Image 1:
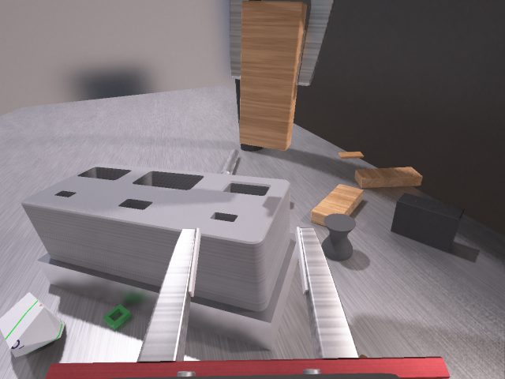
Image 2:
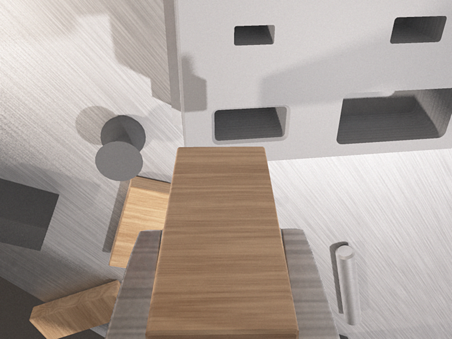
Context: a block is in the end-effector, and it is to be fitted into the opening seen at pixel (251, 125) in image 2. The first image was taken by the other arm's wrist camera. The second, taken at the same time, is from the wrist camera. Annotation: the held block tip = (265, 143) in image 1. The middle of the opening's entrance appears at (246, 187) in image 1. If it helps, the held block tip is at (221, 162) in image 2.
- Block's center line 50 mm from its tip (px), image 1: (270, 63)
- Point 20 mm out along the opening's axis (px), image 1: (244, 164)
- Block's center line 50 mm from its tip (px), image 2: (221, 256)
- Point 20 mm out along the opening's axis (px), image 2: (259, 146)
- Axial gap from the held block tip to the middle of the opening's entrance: 39 mm
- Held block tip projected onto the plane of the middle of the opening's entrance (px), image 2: (211, 118)
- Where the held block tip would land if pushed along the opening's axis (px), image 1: (267, 193)
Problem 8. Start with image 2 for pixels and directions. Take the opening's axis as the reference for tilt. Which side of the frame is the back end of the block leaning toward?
Left
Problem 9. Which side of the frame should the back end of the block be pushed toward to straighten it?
Right
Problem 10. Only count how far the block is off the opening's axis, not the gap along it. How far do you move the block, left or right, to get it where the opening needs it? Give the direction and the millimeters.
17 mm right
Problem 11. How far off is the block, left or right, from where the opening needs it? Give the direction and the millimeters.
17 mm left
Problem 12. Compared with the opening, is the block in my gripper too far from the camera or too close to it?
It's too close to the camera.
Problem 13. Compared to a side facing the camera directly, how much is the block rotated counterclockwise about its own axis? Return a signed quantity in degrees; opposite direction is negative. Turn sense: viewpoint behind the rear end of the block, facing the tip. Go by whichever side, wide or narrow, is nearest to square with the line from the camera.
0
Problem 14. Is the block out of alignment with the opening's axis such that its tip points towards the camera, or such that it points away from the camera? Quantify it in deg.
Away, 2°
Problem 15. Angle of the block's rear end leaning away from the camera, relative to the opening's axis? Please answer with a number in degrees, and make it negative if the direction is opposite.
-2
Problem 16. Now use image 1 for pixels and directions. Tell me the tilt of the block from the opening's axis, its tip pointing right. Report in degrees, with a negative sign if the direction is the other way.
-6
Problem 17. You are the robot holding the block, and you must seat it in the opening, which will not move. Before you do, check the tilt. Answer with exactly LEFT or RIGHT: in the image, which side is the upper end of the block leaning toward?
RIGHT
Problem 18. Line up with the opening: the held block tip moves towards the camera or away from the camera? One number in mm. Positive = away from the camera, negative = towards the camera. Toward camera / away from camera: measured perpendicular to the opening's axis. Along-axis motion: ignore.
11
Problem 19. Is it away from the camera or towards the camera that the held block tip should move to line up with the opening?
Away
